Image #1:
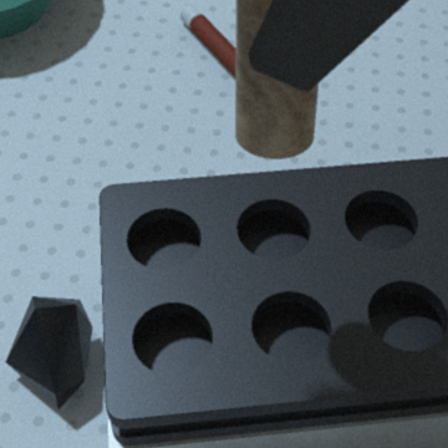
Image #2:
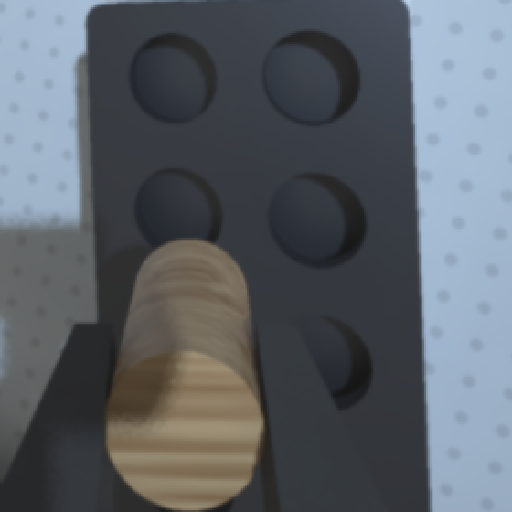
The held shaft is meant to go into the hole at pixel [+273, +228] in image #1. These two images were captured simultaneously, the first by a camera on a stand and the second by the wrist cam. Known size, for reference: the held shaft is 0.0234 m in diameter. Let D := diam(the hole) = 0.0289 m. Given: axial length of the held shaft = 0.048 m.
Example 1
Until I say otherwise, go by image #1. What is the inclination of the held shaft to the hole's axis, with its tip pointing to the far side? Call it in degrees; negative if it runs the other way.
-11
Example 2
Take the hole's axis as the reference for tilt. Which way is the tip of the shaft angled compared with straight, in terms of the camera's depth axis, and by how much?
Toward the camera, 11°
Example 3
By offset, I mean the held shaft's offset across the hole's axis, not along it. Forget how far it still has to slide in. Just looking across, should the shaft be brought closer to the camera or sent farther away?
farther away
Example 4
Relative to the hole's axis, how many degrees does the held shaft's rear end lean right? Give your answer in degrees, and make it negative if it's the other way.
-2
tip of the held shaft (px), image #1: [274, 134]
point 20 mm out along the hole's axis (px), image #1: [276, 197]
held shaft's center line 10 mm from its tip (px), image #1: [275, 106]
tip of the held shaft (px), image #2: [190, 295]
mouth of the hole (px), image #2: [316, 220]
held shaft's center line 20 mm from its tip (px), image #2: [188, 340]
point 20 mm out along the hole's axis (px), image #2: [311, 242]
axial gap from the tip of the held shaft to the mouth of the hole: 79.4 mm
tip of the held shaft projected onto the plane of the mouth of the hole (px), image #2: [247, 192]
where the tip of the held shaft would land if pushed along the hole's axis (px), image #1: [261, 274]
